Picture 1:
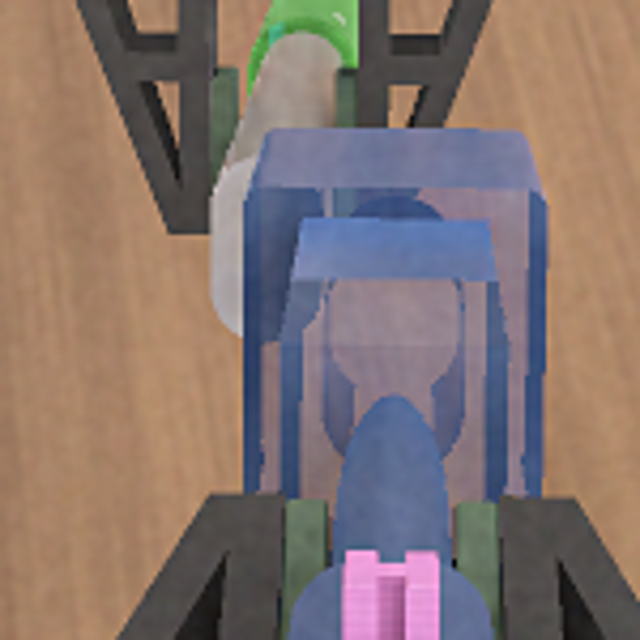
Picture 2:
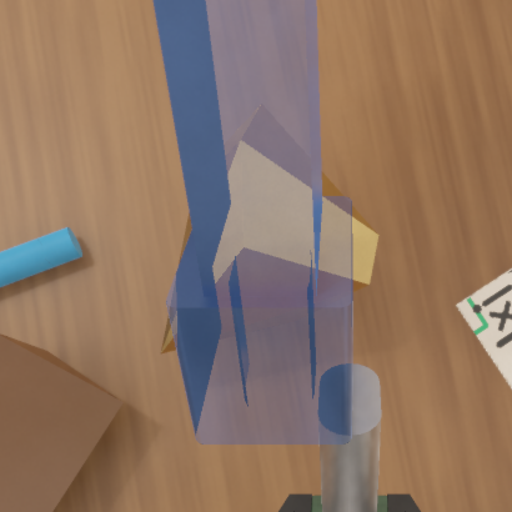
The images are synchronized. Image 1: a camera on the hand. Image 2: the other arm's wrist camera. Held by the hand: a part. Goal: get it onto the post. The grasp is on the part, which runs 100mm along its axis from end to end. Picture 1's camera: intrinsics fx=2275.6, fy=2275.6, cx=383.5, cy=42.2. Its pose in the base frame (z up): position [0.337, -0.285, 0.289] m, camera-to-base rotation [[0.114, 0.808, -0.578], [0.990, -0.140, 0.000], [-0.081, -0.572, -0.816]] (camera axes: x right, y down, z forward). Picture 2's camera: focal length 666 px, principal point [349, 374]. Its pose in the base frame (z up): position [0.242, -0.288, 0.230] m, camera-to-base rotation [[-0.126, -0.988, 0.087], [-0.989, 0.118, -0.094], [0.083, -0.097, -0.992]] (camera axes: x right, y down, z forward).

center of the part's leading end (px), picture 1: [394, 297]
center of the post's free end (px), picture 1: [266, 249]
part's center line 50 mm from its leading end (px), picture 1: [392, 531]
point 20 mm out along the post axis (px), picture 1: [249, 319]
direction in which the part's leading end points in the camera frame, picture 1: [0.01, -0.15, 0.99]
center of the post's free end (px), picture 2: [349, 397]
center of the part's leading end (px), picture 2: [281, 378]
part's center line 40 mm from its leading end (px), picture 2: [255, 91]
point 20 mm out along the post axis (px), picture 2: [349, 276]
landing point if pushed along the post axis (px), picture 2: [281, 380]
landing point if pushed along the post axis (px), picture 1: [394, 296]
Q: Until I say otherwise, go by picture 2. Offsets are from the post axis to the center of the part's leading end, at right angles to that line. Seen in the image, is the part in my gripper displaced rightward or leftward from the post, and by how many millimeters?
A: Leftward, 9.6 mm
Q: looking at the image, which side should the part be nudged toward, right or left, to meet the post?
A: right
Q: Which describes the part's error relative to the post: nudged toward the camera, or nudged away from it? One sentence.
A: It's nudged away from the camera.
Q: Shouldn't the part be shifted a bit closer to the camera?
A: Yes
